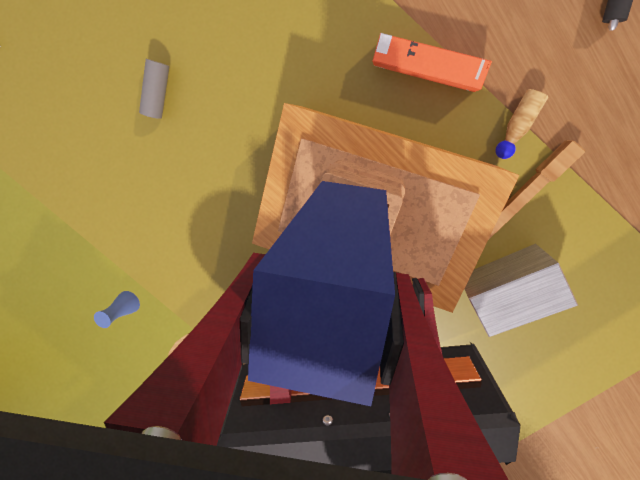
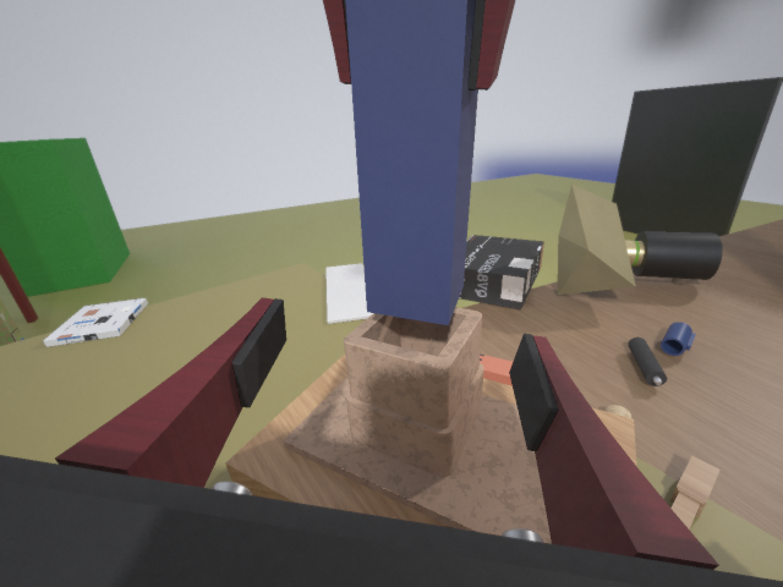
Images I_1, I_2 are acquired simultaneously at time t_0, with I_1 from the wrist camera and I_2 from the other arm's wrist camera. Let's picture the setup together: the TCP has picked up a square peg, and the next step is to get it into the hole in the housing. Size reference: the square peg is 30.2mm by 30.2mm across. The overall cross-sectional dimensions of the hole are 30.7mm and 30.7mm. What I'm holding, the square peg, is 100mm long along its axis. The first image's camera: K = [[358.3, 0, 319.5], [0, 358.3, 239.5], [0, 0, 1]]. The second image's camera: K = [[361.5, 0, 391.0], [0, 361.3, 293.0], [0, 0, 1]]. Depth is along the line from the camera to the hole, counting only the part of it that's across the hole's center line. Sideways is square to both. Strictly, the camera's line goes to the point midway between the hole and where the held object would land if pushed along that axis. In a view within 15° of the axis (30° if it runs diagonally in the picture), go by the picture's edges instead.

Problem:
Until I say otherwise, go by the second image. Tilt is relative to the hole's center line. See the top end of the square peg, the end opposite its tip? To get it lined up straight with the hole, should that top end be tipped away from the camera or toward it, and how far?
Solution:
Away from the camera, 3 degrees.
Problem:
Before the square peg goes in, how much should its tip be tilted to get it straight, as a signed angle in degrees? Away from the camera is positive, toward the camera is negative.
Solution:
-3°
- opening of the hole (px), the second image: (415, 325)
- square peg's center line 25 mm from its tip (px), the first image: (344, 233)
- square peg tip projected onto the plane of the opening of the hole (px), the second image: (418, 318)
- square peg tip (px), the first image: (349, 216)
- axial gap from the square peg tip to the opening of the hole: 8.7 mm
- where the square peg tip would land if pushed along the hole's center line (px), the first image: (351, 211)
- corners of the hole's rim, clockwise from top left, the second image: (360, 336), (398, 302), (466, 315), (437, 356)
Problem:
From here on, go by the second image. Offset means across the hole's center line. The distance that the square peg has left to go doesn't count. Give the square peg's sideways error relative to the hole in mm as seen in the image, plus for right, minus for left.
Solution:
+1.1 mm
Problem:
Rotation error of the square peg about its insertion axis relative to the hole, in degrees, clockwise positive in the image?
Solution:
-9
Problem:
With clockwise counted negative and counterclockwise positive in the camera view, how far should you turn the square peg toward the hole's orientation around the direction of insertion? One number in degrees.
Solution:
-9°
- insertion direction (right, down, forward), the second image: [0.05, 0.90, 0.43]
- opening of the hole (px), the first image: (350, 223)
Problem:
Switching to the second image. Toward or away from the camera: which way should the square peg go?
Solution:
Toward the camera
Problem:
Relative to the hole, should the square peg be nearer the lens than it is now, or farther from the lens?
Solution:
Nearer
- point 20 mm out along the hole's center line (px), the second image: (414, 277)
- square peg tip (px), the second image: (417, 298)
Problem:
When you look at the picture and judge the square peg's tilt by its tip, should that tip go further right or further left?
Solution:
The tip should go further right.
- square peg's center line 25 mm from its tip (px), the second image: (418, 237)
